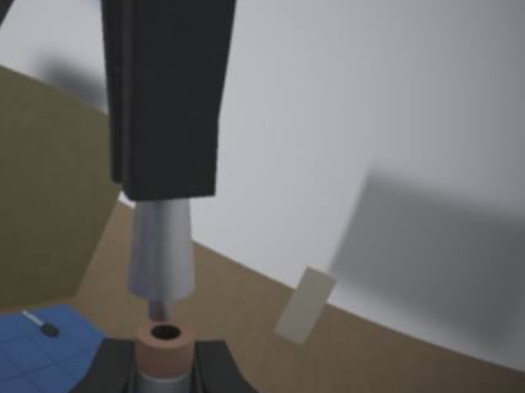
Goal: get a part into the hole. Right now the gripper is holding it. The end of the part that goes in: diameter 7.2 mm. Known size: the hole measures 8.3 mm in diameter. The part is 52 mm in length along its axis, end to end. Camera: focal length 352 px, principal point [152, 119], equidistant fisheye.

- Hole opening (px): [165, 332]
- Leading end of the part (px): [159, 316]
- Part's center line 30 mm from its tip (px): [162, 222]
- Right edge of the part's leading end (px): [172, 317]
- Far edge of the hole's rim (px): [165, 324]
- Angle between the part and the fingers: 2°
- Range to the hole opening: 10.3 cm
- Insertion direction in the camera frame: [-0.03, 1.00, -0.02]
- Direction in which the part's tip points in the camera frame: [-0.01, 1.00, -0.05]
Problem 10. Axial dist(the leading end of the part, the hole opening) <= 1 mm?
Yes
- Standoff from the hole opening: 0 mm
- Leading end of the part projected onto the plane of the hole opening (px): [159, 317]
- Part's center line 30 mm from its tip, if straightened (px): [163, 222]
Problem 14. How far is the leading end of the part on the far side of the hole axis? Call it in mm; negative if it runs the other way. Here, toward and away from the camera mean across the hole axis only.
+8
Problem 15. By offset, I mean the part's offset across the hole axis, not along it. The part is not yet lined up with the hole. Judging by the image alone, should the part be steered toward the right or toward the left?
Toward the right
